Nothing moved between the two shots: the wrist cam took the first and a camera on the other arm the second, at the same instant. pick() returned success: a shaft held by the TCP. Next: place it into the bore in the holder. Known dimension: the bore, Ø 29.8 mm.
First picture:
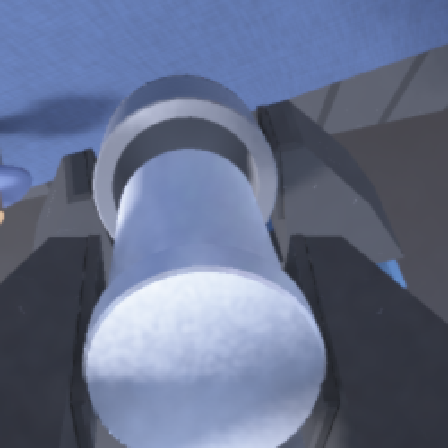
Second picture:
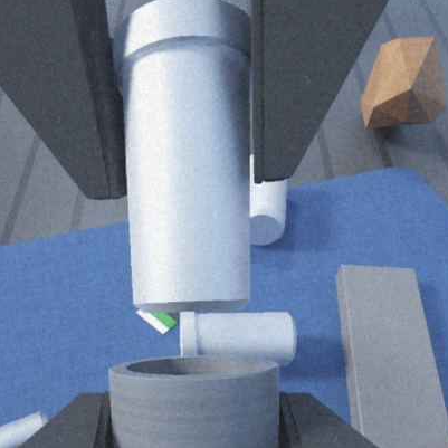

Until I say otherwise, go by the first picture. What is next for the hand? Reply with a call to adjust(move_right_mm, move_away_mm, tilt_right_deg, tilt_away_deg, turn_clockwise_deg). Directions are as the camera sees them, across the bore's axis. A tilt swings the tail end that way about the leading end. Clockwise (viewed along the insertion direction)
adjust(0.0, 0.0, 0, 0, 0)
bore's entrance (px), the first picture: (185, 188)
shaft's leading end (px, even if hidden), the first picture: (187, 210)
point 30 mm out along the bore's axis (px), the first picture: (191, 253)
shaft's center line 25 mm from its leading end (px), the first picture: (193, 272)
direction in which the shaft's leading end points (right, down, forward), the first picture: [0.01, -0.39, 0.92]
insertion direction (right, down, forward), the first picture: [0.01, -0.39, 0.92]
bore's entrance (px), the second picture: (193, 364)
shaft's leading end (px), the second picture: (191, 311)
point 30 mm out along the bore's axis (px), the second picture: (189, 222)
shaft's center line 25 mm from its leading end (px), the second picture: (188, 188)
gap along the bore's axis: 11.7 mm
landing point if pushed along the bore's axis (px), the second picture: (193, 364)
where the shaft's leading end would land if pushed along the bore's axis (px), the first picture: (185, 188)
